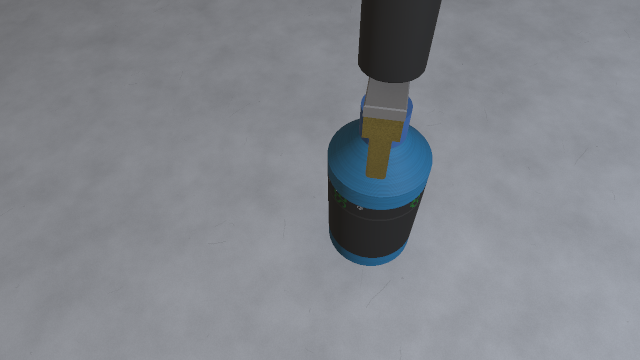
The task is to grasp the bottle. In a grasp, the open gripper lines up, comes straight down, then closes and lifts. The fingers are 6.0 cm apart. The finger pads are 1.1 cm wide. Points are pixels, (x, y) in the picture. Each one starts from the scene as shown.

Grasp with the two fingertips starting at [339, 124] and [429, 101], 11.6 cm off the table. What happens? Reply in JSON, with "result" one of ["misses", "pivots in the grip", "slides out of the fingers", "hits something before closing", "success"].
{"result": "slides out of the fingers"}

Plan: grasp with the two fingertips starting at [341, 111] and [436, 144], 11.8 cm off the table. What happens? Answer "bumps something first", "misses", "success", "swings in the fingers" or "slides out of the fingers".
success

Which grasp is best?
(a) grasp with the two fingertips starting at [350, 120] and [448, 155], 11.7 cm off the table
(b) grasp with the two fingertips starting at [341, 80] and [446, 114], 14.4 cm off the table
(a)
